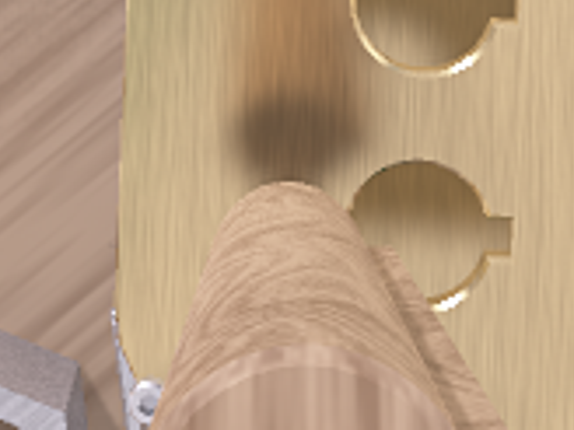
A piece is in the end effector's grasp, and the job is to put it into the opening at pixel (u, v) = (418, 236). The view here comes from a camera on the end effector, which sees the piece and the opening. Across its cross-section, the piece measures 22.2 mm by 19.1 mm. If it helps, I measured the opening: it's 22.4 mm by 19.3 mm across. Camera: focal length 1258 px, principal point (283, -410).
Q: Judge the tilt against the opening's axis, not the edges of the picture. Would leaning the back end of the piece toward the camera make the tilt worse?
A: Yes
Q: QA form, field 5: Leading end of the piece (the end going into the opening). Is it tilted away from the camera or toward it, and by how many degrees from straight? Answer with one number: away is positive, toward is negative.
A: 18°
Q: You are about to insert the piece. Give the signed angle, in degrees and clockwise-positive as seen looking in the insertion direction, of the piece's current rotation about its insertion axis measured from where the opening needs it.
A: -2°
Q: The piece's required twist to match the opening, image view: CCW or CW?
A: CW
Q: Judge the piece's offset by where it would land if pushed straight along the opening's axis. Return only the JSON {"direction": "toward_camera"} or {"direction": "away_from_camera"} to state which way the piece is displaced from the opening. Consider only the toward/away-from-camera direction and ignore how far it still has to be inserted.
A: {"direction": "toward_camera"}
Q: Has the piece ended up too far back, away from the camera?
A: No
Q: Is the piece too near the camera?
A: Yes
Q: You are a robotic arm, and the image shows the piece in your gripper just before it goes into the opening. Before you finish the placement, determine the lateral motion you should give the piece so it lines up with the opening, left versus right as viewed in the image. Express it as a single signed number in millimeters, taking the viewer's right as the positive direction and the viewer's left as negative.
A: +17.0 mm
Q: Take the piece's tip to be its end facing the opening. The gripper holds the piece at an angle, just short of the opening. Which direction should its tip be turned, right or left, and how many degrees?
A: Right, 3 degrees
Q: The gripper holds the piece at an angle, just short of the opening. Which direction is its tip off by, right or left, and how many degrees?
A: Left, 3 degrees
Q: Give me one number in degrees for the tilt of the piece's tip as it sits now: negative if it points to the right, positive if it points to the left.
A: +3°
